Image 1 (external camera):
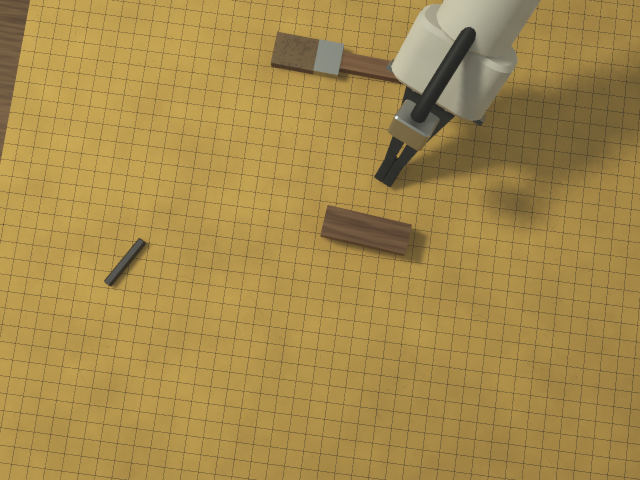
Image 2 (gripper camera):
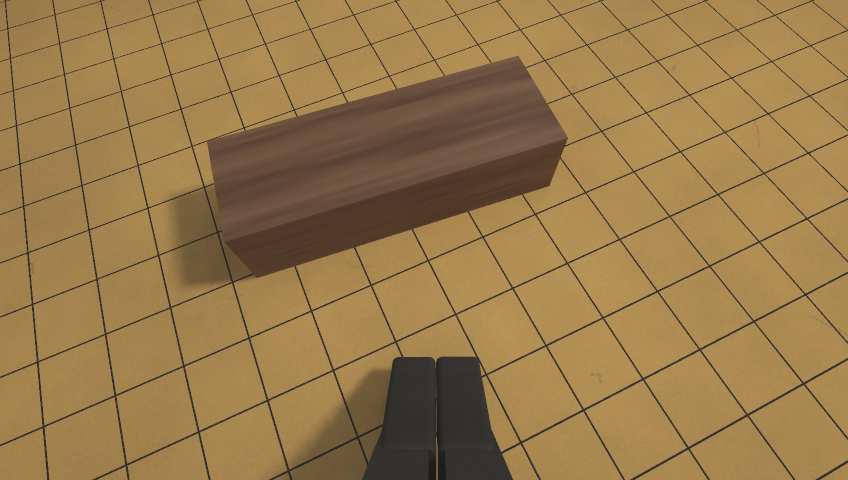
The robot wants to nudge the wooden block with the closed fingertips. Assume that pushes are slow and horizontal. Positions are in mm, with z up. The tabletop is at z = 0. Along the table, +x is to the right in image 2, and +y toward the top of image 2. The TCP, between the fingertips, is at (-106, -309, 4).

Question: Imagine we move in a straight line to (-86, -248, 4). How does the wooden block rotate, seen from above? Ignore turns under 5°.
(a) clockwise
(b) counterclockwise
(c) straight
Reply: b
